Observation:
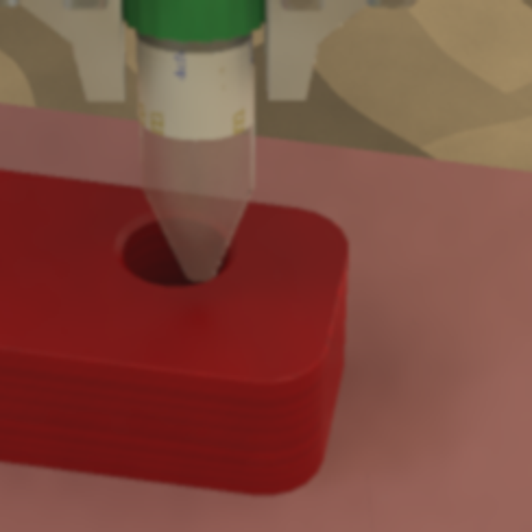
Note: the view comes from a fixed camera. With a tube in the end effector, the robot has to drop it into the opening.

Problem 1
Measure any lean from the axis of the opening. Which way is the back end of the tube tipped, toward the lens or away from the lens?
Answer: Away from the lens
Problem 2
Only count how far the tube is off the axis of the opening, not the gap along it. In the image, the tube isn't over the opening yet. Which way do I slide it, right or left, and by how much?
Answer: Left, 4 mm
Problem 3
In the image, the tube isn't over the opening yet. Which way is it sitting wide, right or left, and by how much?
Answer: Right, 4 mm
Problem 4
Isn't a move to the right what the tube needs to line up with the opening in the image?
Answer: No
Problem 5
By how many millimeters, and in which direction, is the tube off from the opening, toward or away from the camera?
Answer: 14 mm toward the camera
